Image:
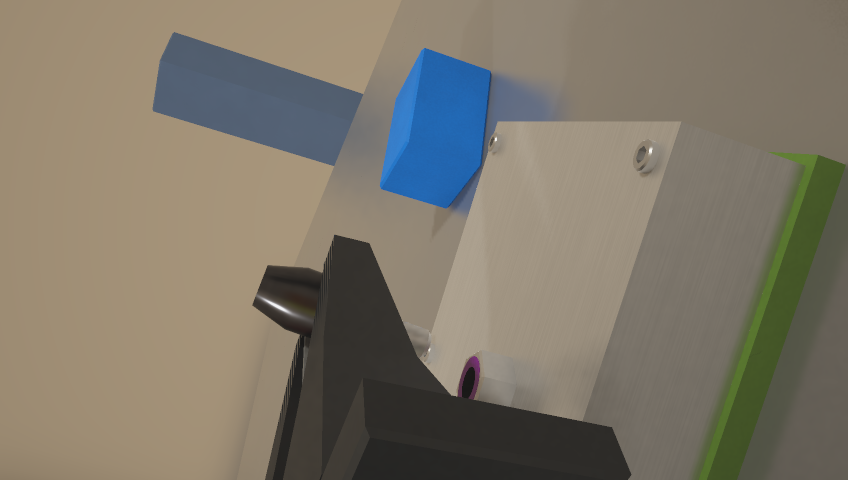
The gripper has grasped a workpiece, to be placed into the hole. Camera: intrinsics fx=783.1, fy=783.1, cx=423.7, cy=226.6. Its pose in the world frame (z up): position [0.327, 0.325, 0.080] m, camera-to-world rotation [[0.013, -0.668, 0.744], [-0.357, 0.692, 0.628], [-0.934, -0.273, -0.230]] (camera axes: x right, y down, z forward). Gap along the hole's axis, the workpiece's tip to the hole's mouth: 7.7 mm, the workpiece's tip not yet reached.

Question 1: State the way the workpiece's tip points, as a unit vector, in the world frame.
[-0.11, 0.02, -0.99]
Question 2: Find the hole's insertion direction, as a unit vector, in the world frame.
[0.00, 0.00, -1.00]
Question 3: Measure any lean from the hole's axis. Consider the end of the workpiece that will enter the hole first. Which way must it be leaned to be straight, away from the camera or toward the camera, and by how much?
Away from the camera, 3°
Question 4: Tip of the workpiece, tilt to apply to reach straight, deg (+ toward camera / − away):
-3°
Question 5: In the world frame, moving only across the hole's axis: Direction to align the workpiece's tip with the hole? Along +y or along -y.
-y
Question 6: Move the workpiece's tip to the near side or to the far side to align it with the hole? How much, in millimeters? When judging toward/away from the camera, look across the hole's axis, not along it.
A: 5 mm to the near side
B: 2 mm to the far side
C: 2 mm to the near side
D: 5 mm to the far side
A
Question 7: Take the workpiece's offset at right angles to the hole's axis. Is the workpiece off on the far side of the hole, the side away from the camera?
Yes
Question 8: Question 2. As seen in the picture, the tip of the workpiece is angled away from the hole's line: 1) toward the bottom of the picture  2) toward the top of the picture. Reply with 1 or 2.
1
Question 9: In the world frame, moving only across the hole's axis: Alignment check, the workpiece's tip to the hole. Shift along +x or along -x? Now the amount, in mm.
-x, 7 mm
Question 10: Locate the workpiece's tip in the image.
(427,345)
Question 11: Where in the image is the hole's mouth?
(468,383)
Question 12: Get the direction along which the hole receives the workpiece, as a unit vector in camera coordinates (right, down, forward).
[0.93, 0.27, 0.23]
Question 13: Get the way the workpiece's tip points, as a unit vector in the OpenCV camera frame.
[0.92, 0.36, 0.16]
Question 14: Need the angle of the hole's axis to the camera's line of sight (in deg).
71°
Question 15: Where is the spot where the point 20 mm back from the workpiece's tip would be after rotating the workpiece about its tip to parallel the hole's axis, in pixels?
(324,319)
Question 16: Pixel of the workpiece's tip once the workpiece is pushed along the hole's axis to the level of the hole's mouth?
(465,355)
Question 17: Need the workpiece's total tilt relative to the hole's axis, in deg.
6°
